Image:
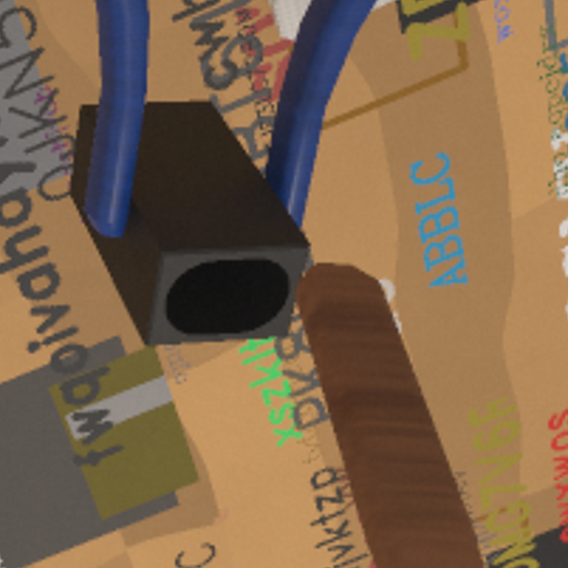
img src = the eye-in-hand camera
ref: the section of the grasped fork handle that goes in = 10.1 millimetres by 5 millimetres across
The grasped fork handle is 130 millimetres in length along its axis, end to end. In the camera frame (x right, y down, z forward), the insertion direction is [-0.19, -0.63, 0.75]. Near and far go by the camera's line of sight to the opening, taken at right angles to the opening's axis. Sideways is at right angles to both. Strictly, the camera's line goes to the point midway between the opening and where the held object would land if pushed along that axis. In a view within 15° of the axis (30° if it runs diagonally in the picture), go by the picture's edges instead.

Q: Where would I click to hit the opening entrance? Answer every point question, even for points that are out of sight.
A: (227, 297)
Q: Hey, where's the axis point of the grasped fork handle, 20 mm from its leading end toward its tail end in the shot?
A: (365, 374)
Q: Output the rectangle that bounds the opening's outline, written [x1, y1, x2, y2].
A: [164, 258, 289, 335]
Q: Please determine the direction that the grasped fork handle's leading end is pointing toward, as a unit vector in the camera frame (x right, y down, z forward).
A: [0.02, -0.63, 0.78]
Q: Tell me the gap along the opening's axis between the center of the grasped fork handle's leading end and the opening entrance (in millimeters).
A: 8.3
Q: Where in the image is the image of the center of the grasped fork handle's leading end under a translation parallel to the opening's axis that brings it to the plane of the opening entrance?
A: (306, 237)
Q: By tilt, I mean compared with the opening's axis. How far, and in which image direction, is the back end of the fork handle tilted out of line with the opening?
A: 9.2° to the left
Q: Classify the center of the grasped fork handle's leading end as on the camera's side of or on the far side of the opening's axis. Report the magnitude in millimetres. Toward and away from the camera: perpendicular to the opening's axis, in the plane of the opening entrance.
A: 1.4 mm to the camera's side
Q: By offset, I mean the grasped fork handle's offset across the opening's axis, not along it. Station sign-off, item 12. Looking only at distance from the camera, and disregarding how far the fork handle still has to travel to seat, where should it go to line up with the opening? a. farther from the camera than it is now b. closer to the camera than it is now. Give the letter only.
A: a
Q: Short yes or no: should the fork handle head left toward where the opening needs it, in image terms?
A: Yes
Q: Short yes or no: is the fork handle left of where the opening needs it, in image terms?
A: No
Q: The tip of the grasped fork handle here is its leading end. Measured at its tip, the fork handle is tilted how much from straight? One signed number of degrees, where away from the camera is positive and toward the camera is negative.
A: +7.7°
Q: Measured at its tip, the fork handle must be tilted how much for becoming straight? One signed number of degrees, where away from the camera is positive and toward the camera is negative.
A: -7.7°
